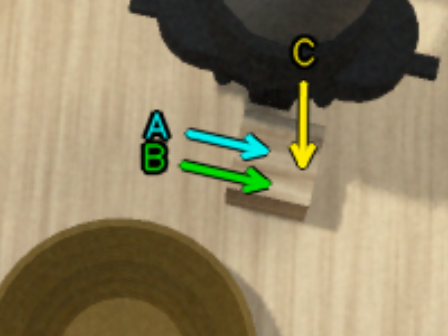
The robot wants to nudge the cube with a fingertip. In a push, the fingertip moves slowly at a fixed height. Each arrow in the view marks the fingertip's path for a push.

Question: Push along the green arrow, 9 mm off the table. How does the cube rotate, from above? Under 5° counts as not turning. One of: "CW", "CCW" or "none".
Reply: CCW
